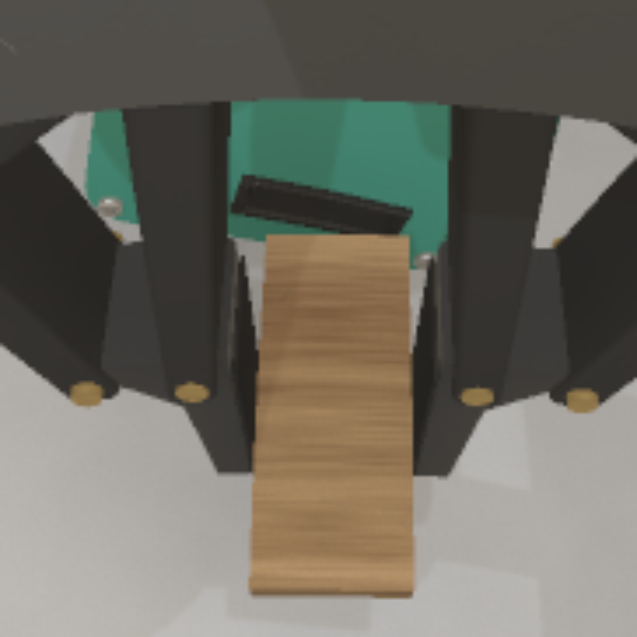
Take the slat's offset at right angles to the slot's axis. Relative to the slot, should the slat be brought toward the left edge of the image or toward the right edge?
It should be brought toward the left edge.
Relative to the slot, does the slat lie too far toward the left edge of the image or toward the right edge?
It lies too far toward the right edge.
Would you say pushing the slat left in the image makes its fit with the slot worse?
No
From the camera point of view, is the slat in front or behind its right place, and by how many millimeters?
Behind, 5.1 mm
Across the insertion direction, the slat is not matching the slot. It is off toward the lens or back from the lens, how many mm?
Back from the lens, 5.1 mm.
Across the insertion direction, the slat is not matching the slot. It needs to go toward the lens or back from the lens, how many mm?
Toward the lens, 5.1 mm.
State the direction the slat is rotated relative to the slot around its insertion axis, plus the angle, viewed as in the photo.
counterclockwise, 17°
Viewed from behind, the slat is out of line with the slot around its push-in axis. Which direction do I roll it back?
Clockwise
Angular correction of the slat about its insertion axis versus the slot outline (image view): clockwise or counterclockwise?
clockwise
